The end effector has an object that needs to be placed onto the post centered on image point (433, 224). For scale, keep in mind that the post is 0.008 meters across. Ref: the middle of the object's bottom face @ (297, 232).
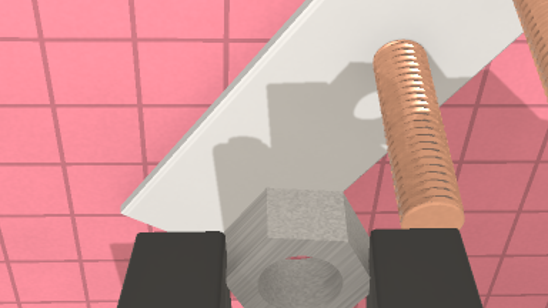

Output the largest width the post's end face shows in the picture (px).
64 px
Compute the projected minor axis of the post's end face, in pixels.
38 px
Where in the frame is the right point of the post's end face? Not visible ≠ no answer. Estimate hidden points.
(465, 219)
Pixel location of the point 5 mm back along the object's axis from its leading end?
(299, 270)
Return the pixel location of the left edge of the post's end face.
(401, 228)
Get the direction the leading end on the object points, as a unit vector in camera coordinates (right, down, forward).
[-0.03, -0.68, 0.73]
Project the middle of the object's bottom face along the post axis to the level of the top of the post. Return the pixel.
(290, 148)
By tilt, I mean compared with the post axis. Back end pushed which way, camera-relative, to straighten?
Away from the camera.
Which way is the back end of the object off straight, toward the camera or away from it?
Toward the camera, by 4.7°.
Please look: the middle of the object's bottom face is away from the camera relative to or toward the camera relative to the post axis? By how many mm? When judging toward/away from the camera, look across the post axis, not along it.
toward, 17 mm
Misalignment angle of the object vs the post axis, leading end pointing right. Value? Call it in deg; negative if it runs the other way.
+0.7
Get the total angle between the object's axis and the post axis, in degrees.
4.8°
